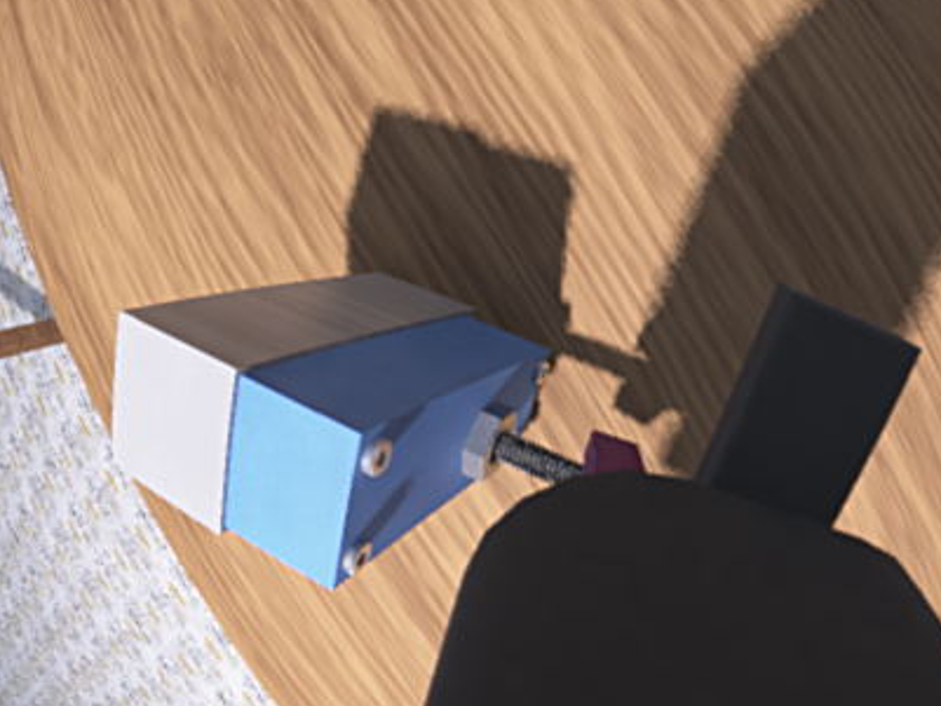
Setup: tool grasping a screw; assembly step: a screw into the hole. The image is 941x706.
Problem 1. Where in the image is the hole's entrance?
(500,446)
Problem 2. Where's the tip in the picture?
(502,445)
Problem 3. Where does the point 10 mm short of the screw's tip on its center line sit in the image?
(539,462)
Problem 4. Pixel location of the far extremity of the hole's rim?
(504,448)
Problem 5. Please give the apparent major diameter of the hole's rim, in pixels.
37
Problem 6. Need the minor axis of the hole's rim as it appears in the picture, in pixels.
10
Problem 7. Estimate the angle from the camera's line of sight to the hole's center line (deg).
74
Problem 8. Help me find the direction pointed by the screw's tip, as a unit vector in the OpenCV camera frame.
[-0.90, -0.40, 0.15]
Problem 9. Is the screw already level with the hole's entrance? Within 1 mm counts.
yes
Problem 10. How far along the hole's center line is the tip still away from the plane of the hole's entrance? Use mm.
0 mm
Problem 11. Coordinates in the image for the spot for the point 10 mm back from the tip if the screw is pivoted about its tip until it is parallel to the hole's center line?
(539,462)
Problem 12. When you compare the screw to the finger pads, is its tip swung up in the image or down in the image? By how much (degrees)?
1° down
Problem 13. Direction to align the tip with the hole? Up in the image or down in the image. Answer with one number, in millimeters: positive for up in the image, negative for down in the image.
0
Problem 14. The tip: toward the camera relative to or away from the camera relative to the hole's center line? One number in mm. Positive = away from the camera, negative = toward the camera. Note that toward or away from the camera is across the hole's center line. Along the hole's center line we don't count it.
1
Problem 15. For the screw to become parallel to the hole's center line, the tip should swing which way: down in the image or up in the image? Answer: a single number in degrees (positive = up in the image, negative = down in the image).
0
